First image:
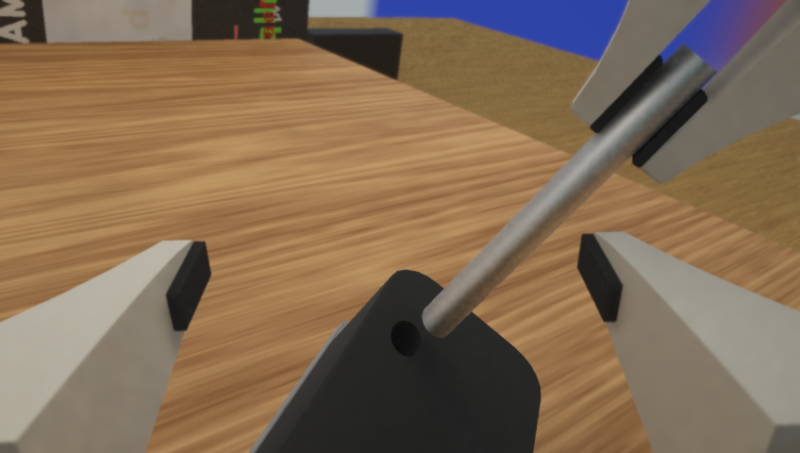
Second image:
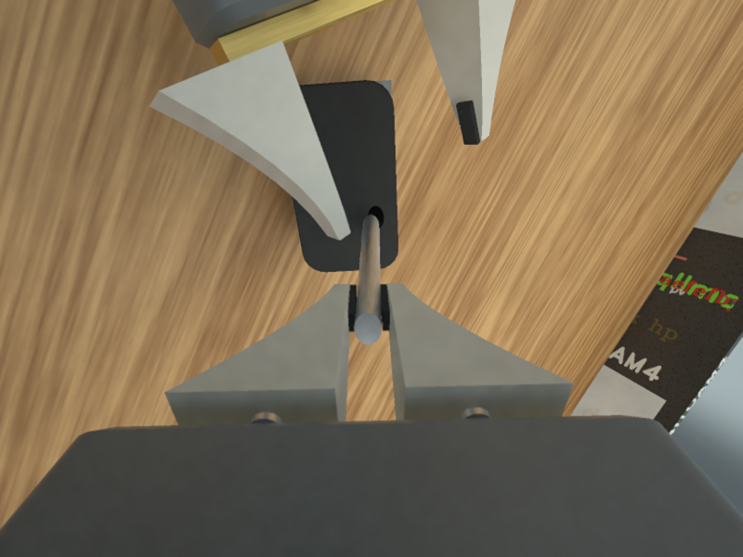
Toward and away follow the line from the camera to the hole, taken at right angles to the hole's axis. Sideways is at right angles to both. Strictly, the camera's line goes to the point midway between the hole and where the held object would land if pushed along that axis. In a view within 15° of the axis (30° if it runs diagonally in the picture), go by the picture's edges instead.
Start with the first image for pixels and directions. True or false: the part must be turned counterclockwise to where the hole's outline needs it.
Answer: True
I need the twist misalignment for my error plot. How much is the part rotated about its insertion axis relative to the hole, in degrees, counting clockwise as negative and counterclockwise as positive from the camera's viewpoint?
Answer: -3°
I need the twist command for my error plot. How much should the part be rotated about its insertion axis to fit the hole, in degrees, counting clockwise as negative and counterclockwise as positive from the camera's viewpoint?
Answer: 3°
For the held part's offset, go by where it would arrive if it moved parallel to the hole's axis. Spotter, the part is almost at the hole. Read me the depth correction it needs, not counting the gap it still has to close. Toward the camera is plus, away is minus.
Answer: +2.2 mm
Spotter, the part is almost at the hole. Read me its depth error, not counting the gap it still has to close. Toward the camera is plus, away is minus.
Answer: -2.2 mm
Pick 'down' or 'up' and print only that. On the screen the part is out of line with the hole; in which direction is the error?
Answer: down
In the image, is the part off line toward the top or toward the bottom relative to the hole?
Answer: Toward the bottom
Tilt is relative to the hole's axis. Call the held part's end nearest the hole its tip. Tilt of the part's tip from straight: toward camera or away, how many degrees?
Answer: Toward, 3°
